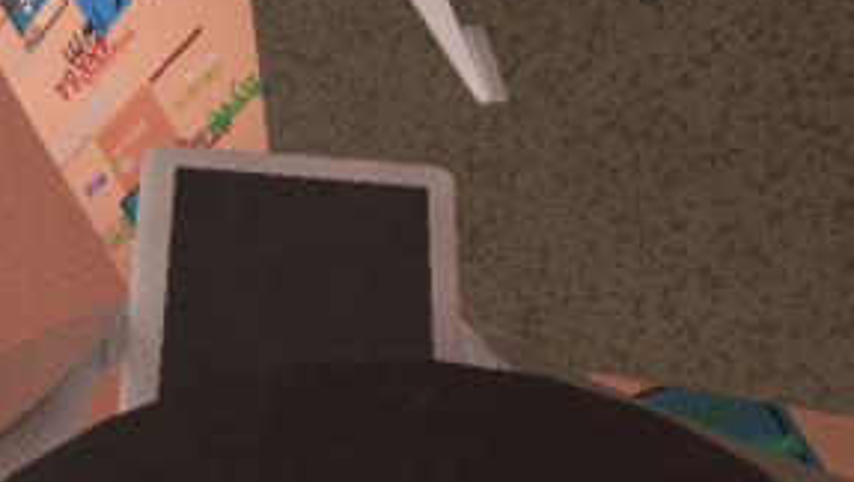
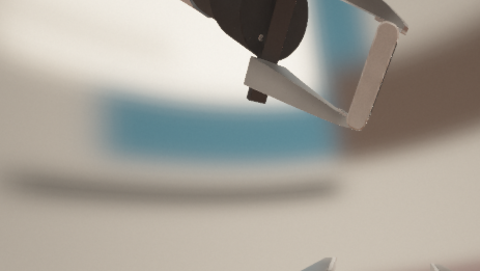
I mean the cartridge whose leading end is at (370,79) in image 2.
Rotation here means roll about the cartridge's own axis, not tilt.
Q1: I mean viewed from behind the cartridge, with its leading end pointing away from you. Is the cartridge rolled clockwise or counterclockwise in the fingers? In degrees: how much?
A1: clockwise, 4.9 degrees
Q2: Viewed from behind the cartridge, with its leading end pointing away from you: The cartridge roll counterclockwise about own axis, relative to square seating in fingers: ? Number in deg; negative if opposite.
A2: -4.9
